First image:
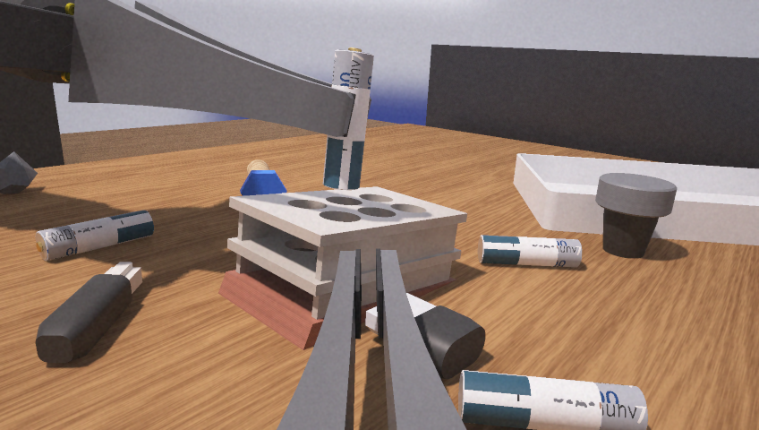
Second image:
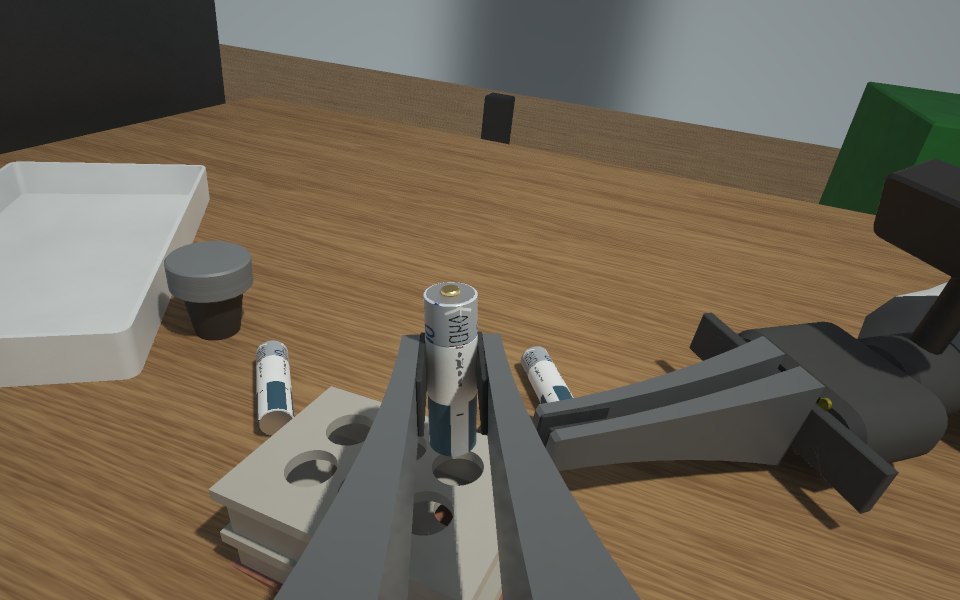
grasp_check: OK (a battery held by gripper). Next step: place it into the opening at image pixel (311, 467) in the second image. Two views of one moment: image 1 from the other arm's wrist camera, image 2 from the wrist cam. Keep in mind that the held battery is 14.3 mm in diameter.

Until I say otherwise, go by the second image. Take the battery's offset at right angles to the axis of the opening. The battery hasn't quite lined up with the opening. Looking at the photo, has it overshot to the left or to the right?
It has overshot to the right.
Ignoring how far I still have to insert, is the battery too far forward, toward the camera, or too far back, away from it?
It's too far forward.
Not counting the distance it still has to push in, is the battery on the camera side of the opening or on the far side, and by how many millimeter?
On the camera side, 9 mm.
